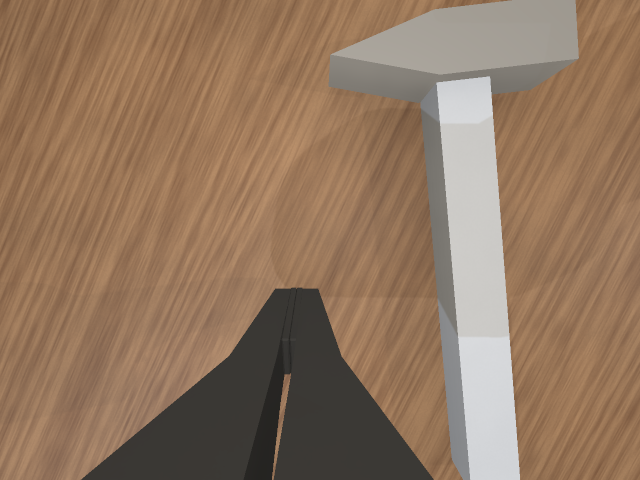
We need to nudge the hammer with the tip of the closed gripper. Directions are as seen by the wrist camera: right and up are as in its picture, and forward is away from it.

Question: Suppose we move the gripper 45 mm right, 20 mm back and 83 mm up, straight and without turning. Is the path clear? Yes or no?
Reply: Yes

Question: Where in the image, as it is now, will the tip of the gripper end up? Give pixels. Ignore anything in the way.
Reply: (415, 88)

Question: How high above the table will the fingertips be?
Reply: 29 mm

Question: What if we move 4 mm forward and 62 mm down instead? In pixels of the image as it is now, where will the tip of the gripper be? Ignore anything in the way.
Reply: (298, 435)
